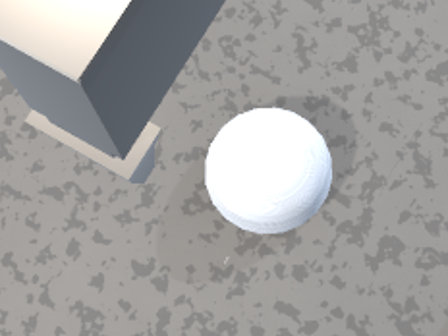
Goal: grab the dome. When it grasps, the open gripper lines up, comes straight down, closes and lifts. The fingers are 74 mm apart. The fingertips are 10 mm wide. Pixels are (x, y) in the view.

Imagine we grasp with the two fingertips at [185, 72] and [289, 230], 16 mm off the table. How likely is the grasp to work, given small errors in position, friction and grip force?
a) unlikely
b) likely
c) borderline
a
